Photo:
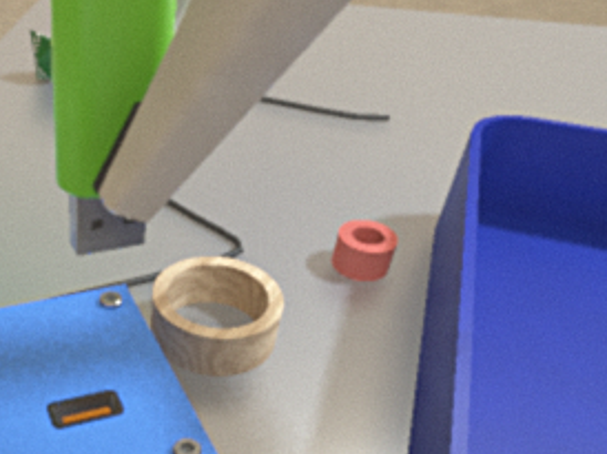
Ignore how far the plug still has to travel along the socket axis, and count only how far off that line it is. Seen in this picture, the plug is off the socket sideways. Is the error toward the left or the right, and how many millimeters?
Toward the right, 4 mm

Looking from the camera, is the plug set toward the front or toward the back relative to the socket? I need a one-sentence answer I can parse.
It is set toward the back.

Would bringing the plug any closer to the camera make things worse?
No
